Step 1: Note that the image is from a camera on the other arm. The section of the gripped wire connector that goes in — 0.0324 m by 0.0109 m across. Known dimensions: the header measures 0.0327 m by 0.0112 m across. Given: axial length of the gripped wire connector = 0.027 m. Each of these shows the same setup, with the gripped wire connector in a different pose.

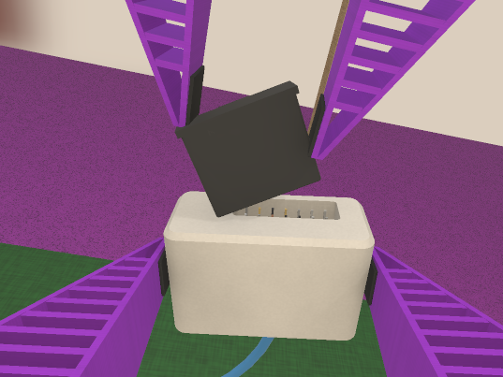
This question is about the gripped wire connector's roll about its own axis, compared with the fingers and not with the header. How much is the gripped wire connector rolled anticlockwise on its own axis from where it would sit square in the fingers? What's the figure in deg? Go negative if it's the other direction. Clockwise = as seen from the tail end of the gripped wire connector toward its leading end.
12
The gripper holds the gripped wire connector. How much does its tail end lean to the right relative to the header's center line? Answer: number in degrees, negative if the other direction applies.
-21
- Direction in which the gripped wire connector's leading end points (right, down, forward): [0.33, 0.84, 0.43]

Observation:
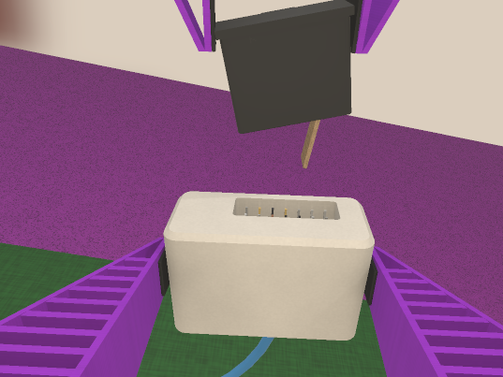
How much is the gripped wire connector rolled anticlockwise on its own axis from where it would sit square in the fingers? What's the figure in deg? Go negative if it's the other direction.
0
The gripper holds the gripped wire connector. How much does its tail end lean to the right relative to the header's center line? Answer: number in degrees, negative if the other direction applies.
-10
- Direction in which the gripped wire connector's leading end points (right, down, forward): [0.15, 0.79, 0.60]

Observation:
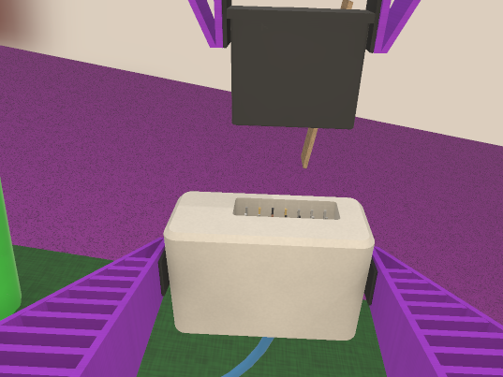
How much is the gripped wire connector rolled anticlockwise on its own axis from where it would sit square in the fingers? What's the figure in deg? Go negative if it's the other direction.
0
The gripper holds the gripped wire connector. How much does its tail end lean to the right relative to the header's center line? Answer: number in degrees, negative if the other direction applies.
0
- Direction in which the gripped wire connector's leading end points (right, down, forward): [-0.03, 0.85, 0.53]

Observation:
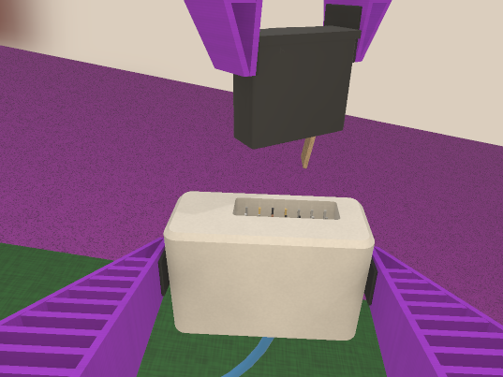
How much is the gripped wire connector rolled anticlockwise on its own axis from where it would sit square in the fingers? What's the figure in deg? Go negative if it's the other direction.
-7
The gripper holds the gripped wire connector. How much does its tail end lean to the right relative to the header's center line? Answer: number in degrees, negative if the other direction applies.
0
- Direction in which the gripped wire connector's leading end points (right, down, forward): [-0.03, 0.85, 0.53]

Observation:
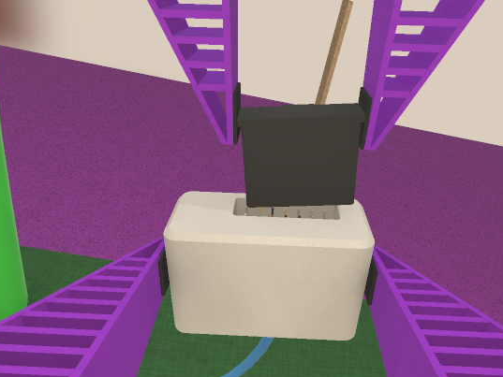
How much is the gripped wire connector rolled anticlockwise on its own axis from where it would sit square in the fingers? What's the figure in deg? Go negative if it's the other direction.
1
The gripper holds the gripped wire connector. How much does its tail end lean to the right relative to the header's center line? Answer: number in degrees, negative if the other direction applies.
-4
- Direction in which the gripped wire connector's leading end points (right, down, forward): [0.04, 0.85, 0.52]

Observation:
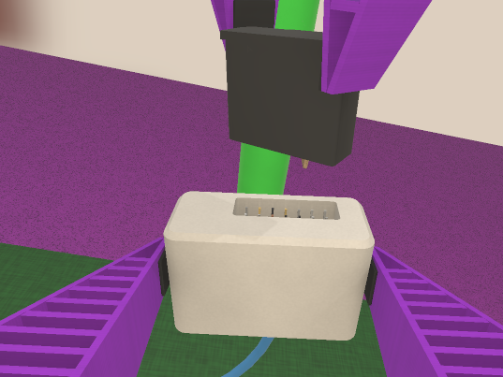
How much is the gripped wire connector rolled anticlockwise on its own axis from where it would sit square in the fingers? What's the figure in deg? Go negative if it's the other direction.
21
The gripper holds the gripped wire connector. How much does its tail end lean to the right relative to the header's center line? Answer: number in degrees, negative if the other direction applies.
-1
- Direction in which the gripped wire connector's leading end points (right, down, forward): [0.00, 0.85, 0.52]

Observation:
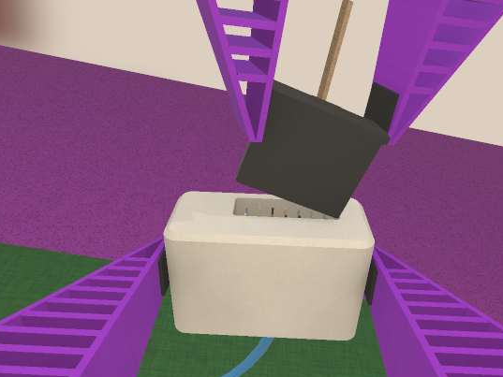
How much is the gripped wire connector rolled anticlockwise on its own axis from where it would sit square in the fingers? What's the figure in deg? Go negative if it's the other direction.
-19
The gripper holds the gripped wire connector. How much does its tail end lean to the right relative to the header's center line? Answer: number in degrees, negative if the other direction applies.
20
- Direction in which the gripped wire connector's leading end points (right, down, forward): [-0.37, 0.79, 0.49]

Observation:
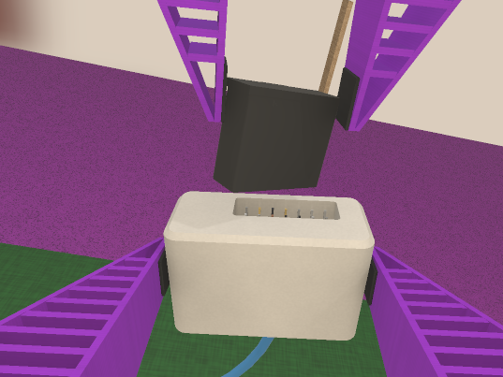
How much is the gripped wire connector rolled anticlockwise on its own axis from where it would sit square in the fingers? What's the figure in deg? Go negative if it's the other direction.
30
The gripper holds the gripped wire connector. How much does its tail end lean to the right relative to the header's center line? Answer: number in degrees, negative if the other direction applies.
10
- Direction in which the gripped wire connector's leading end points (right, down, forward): [-0.20, 0.90, 0.39]
